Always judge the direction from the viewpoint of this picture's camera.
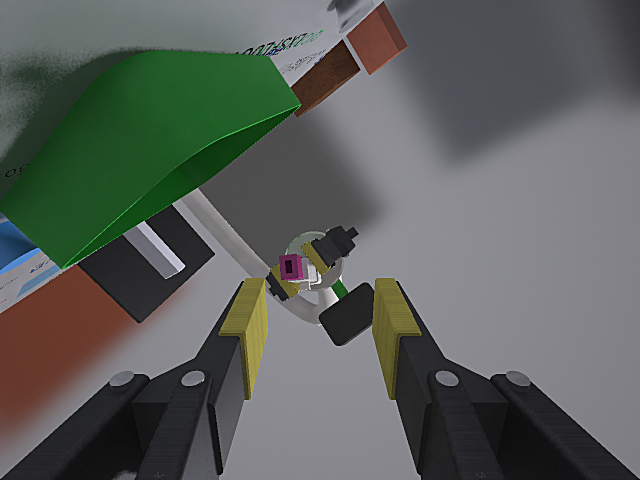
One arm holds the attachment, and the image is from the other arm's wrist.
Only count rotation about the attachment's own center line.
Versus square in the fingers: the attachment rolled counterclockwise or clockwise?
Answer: clockwise
